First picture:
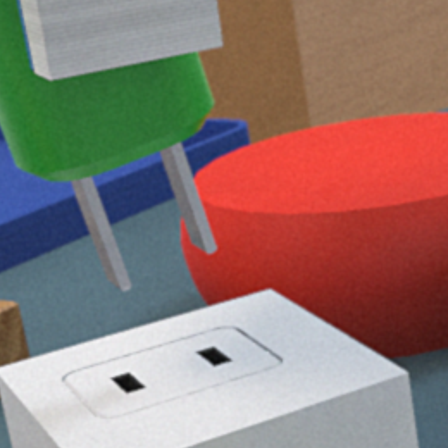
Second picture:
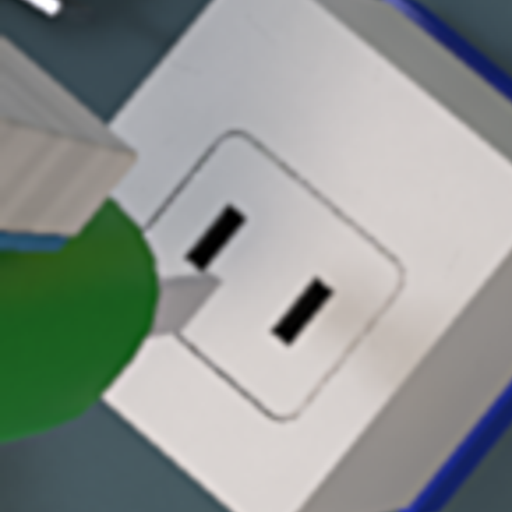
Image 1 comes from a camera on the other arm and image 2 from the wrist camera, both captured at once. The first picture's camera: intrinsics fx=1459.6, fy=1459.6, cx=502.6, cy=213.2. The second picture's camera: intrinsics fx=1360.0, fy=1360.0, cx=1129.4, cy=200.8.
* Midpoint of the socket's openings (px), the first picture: (171, 369)
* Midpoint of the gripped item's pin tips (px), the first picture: (163, 266)
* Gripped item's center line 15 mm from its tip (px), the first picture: (127, 167)
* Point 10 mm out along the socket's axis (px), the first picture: (159, 302)
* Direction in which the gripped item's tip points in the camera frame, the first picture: [0.23, 0.90, 0.36]
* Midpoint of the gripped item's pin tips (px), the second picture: (143, 260)
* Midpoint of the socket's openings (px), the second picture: (258, 274)
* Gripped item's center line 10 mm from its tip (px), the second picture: (72, 267)
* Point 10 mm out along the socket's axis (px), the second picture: (191, 272)
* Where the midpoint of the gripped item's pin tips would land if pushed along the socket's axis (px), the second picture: (249, 265)
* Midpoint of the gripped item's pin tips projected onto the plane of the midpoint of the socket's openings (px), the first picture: (181, 366)

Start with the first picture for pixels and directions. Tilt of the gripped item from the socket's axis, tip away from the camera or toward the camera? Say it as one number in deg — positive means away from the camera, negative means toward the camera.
2

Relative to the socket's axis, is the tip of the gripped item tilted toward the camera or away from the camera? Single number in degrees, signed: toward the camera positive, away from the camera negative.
-2

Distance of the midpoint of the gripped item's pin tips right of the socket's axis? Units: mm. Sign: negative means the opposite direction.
1.5

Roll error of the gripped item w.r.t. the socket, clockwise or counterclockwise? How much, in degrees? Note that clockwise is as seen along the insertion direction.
0 deg

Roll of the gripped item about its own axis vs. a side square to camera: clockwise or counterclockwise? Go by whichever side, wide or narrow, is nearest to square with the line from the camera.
Counterclockwise

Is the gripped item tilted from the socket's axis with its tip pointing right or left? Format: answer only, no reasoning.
Right

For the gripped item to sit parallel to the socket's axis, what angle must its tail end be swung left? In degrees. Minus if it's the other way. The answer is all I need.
-8

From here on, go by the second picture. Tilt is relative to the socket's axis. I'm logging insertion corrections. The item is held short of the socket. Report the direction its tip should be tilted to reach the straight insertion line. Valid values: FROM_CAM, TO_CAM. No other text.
TO_CAM
